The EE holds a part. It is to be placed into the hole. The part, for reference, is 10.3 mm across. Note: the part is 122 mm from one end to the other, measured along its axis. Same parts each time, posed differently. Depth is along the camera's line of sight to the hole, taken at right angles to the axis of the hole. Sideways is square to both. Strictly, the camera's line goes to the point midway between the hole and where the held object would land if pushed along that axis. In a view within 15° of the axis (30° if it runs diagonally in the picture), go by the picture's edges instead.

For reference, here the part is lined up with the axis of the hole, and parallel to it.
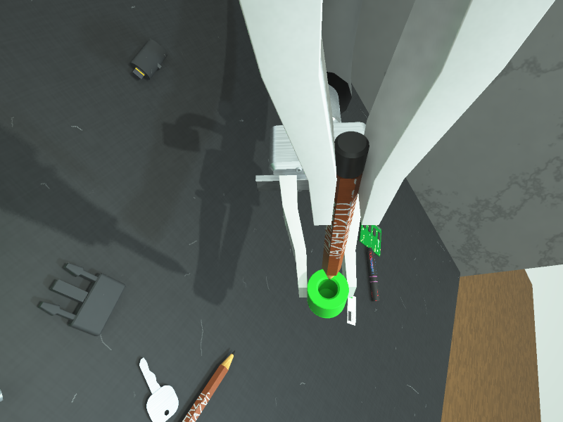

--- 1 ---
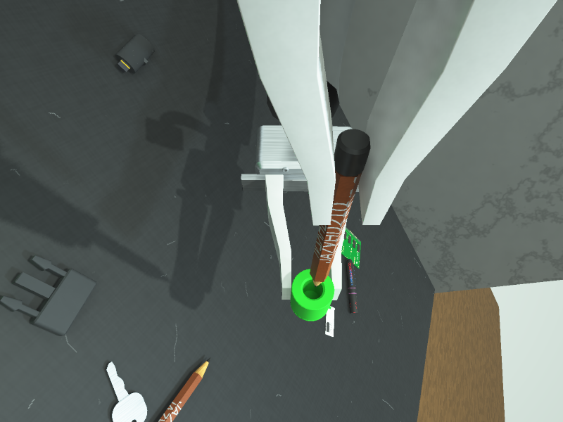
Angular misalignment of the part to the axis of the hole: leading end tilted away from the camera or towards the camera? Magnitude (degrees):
0 deg
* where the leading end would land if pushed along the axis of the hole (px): [314, 292]
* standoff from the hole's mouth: 11 mm

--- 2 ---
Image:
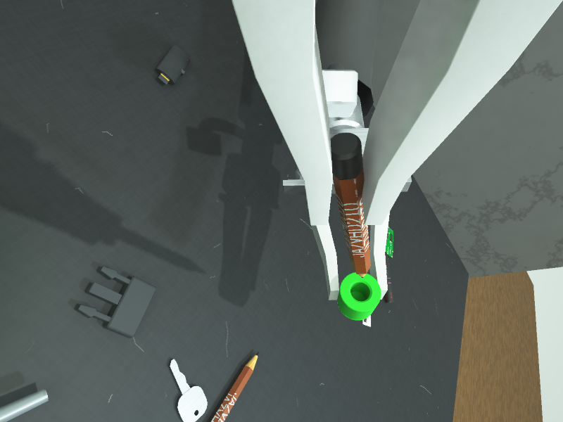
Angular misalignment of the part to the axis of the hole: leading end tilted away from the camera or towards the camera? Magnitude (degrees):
away, 5 deg
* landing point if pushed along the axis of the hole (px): [357, 290]
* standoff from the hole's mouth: 27 mm

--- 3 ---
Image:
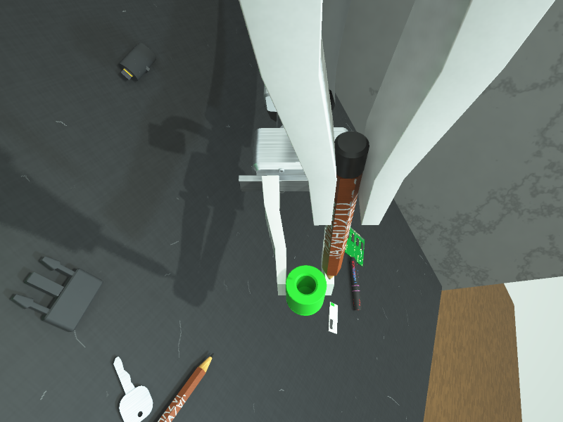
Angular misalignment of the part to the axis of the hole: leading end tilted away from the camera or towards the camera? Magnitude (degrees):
away, 3 deg
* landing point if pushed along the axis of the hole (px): [326, 289]
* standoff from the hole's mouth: 19 mm

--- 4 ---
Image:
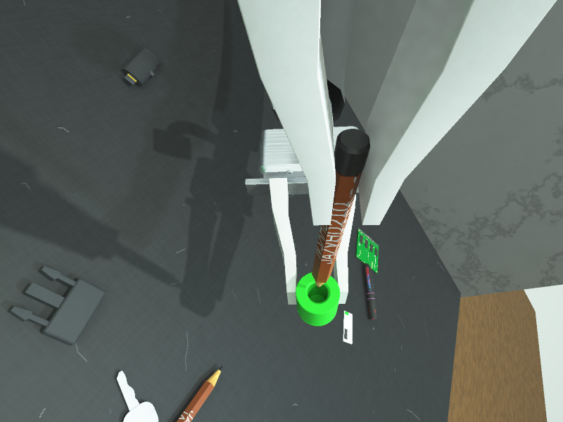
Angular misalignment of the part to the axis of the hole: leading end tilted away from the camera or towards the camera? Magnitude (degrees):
away, 1 deg
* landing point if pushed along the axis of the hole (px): [317, 290]
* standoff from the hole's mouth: 6 mm

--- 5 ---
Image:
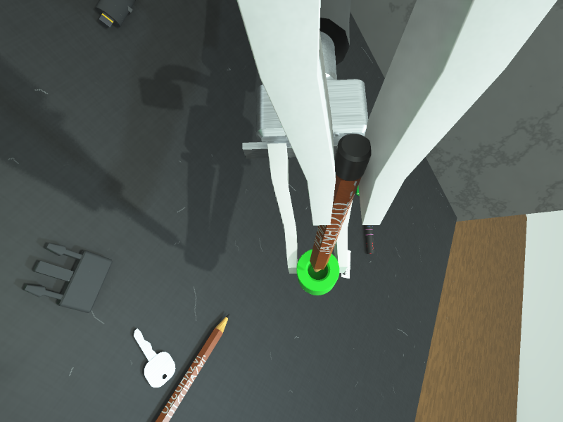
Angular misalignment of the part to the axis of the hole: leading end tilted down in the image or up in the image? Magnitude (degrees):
down, 8 deg
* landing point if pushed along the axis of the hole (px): [315, 273]
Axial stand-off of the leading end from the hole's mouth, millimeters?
Unclear from nearly end-on: roughly 3 to 26 mm. A look from the side would settle it.

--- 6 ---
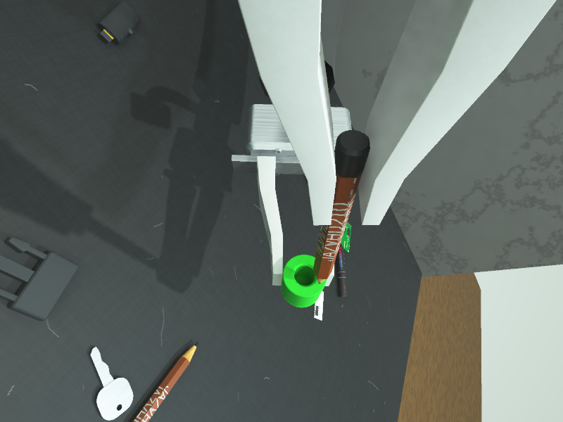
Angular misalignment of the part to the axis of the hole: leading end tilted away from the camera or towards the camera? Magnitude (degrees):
0 deg
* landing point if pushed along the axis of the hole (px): [319, 283]
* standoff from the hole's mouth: 1 mm

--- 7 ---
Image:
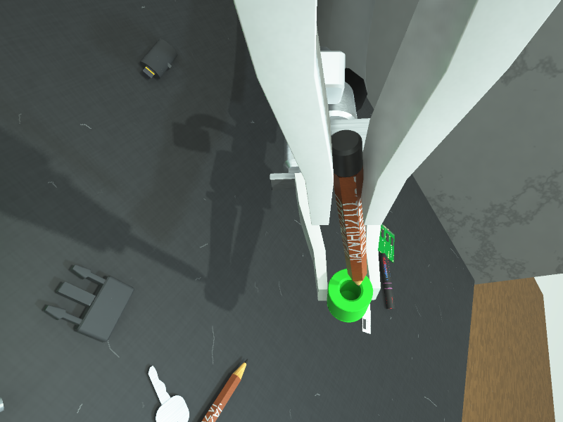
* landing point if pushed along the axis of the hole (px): [357, 288]
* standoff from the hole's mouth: 6 mm
